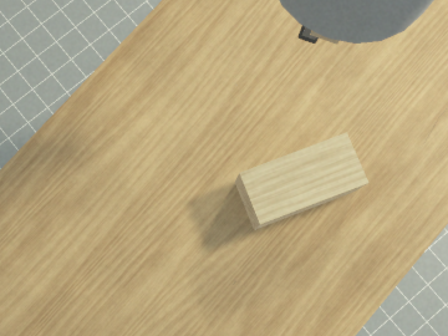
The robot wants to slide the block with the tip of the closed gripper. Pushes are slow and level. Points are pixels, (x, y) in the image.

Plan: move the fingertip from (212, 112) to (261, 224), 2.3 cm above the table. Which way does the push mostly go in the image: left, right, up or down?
down

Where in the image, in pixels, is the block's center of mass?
(299, 182)

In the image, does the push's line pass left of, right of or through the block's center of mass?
Left of it

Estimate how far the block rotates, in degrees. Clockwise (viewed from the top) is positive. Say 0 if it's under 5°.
-40
